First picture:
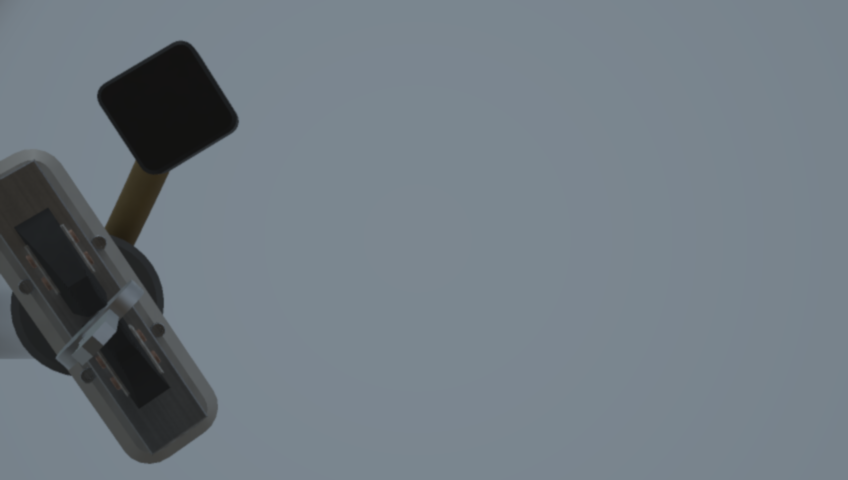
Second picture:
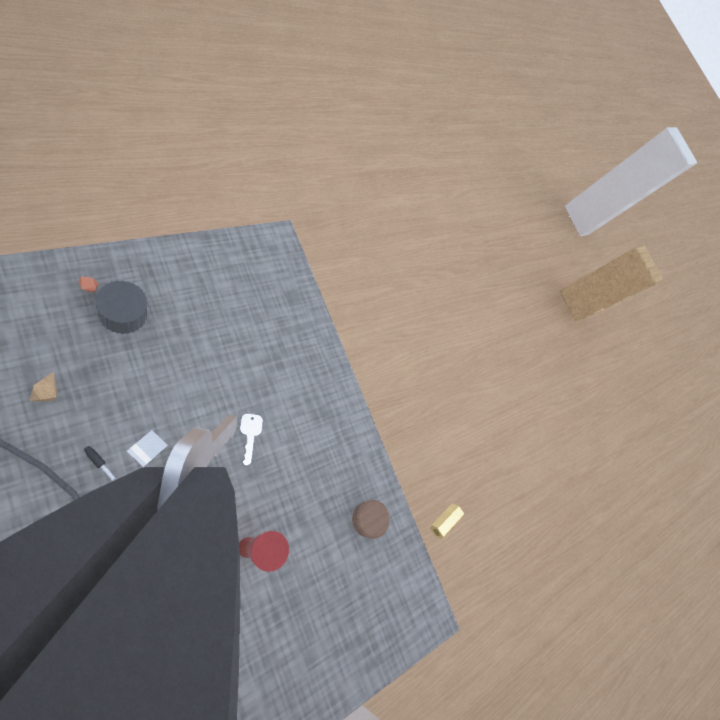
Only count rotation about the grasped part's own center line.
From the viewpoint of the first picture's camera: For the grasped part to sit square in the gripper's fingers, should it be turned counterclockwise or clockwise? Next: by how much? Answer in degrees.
Clockwise, 14°
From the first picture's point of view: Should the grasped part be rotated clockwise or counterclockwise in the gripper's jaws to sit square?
Clockwise
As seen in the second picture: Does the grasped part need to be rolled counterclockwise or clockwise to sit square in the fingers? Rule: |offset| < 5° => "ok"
Counterclockwise
